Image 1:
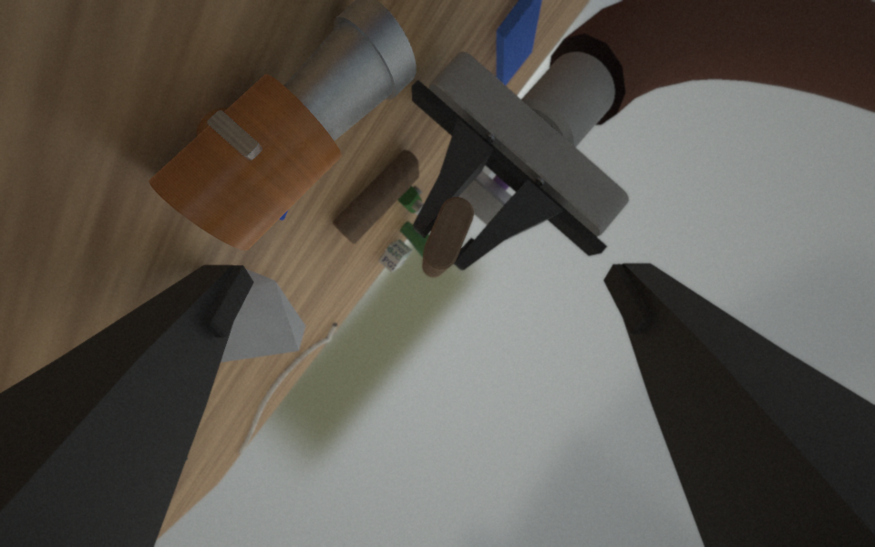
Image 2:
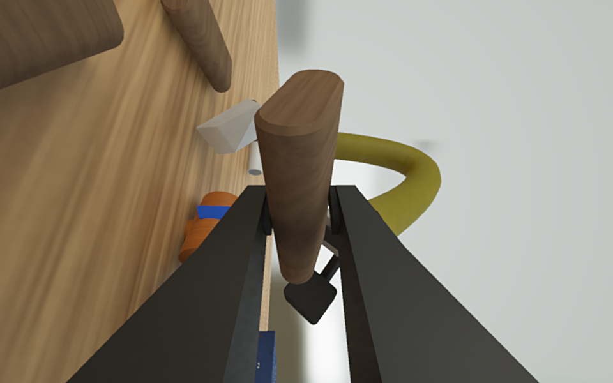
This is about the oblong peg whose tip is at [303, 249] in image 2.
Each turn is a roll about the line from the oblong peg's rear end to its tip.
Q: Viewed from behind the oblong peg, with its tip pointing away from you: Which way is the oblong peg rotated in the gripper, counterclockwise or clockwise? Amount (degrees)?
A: clockwise, 18 degrees

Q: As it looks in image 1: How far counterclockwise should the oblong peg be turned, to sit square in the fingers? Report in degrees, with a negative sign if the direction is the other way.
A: -18

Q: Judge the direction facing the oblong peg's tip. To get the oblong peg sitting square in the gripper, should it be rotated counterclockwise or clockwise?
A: clockwise

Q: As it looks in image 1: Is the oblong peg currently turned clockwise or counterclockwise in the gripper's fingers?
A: counterclockwise
